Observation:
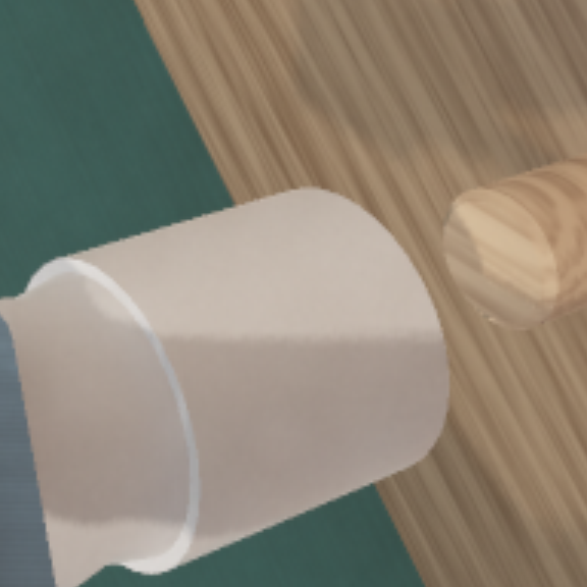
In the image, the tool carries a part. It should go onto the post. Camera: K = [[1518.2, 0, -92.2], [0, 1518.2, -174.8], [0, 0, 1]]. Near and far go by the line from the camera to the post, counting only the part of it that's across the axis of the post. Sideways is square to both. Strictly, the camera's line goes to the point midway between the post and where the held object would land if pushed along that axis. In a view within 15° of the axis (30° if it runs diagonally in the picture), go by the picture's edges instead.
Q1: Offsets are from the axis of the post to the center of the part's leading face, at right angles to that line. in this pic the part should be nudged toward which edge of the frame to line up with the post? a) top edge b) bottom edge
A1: a

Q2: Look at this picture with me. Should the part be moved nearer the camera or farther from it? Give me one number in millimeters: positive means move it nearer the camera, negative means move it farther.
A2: +2.2 mm
